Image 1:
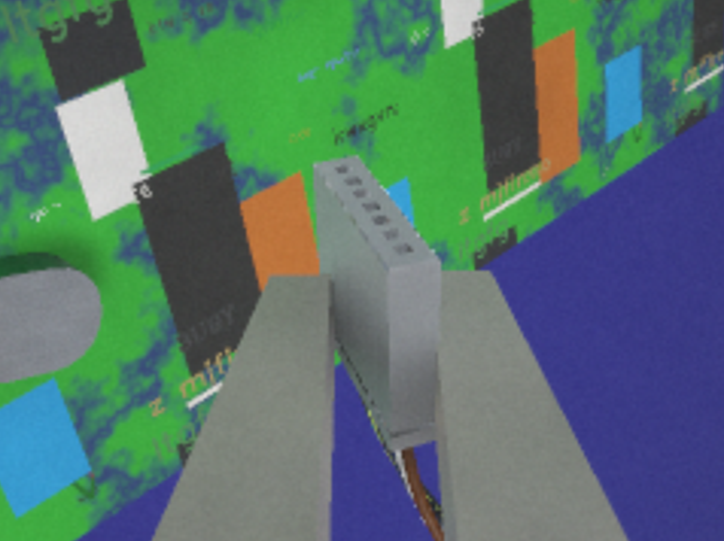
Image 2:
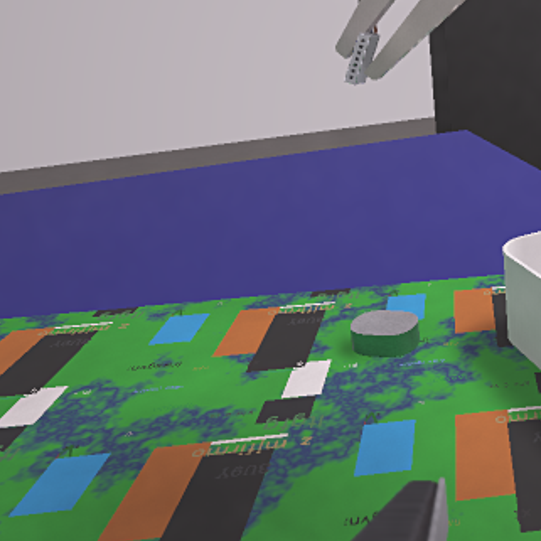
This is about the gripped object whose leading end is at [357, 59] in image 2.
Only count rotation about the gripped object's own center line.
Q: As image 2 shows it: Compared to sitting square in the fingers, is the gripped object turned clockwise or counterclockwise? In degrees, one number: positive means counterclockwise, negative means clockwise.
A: 20
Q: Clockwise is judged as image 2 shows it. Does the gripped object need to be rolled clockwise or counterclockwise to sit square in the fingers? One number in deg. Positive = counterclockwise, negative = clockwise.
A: -20
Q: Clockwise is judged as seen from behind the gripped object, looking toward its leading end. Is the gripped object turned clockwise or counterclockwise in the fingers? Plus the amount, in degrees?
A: 20 degrees clockwise
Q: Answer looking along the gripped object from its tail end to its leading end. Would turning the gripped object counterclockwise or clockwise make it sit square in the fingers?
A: Counterclockwise
